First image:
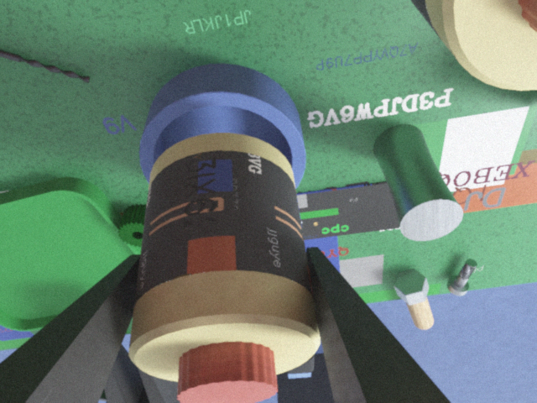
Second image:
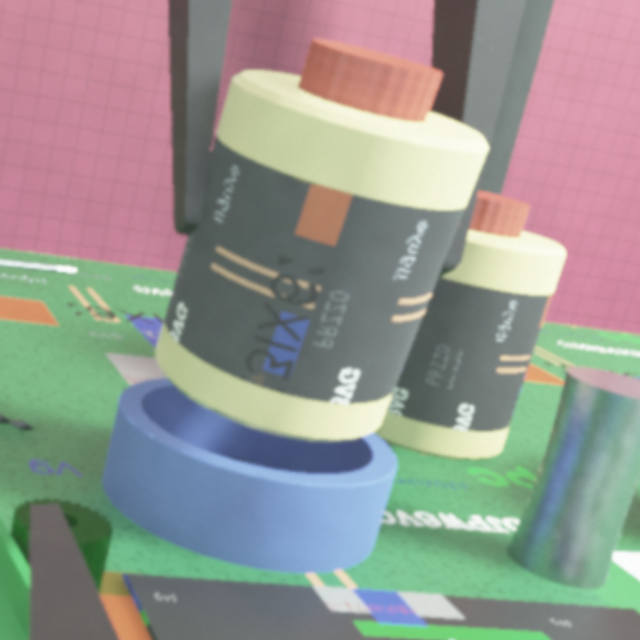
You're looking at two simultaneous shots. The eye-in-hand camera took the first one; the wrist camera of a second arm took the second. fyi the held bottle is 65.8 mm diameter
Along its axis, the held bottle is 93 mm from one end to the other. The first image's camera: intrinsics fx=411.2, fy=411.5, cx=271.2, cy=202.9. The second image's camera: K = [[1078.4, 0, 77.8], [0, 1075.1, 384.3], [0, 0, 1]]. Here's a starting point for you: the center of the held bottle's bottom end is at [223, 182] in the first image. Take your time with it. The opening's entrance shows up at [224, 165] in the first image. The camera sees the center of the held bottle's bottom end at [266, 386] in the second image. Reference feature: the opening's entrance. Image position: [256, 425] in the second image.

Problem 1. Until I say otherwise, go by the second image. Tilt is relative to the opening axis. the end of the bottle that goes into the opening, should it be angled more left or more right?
right
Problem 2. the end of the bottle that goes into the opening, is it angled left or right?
left
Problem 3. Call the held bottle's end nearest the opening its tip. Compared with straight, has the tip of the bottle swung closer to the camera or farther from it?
farther
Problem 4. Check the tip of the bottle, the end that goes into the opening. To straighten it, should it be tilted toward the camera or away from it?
Toward the camera
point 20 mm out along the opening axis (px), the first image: [222, 194]
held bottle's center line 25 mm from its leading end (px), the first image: [224, 226]
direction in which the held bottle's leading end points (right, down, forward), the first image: [-0.09, -0.79, 0.61]
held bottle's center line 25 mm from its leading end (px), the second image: [293, 305]
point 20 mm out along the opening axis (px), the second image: [272, 359]
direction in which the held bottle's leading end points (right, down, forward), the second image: [-0.23, 0.89, 0.40]
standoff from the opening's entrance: 12 mm
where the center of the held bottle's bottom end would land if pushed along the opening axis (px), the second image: [256, 425]
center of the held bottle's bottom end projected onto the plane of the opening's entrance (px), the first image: [224, 166]
